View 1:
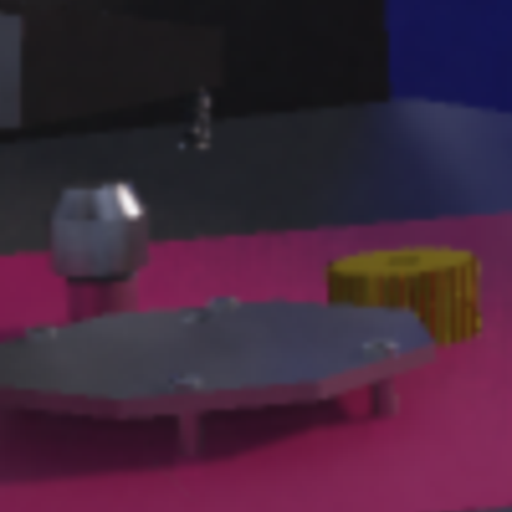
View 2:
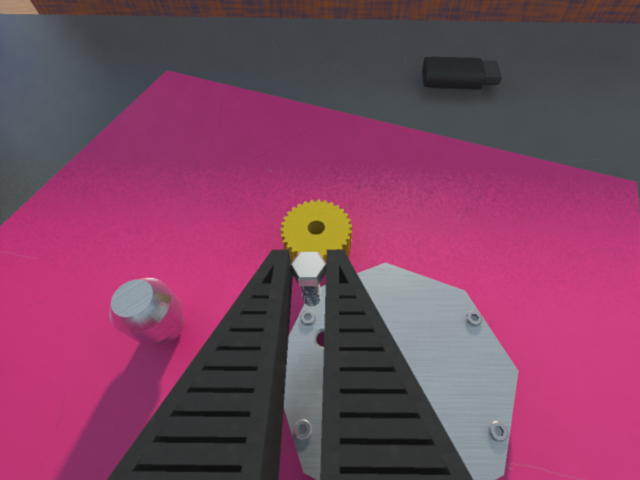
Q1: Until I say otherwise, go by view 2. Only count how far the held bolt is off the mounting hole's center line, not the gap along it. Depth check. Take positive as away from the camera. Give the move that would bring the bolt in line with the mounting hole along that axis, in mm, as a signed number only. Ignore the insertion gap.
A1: -2

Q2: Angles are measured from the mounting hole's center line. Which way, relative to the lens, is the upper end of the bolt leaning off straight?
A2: Away from the lens

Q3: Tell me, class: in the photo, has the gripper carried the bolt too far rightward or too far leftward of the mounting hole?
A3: It has carried it too far leftward.

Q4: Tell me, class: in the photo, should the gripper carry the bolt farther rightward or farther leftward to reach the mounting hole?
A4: It should carry it farther rightward.
